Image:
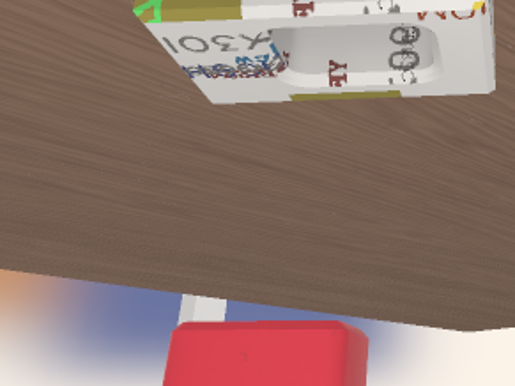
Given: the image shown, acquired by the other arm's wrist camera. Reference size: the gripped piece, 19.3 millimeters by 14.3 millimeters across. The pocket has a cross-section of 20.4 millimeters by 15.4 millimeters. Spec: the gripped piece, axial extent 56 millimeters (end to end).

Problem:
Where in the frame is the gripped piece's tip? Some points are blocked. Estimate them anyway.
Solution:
x=275, y=326
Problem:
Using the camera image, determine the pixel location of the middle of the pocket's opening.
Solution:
x=353, y=57
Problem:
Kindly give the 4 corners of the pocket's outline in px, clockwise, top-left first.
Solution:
x=260, y=34, x=423, y=27, x=435, y=78, x=291, y=84
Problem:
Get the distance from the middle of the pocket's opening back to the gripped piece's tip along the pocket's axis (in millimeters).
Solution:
32
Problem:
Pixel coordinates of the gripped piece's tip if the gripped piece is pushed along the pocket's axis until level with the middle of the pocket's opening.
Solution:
x=304, y=64
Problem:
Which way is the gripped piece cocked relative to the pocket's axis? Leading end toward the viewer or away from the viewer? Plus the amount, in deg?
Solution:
3 degrees toward
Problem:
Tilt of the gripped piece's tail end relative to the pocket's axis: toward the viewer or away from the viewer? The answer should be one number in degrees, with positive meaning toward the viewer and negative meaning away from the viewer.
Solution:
-3
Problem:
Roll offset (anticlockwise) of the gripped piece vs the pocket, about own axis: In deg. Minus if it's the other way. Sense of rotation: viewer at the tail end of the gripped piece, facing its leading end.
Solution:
2
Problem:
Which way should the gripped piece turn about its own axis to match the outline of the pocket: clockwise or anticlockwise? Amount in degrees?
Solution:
2 degrees clockwise
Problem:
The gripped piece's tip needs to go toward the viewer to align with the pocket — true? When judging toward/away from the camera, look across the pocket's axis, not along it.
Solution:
Yes
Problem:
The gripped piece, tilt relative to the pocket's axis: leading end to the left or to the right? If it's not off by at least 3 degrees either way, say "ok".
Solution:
ok
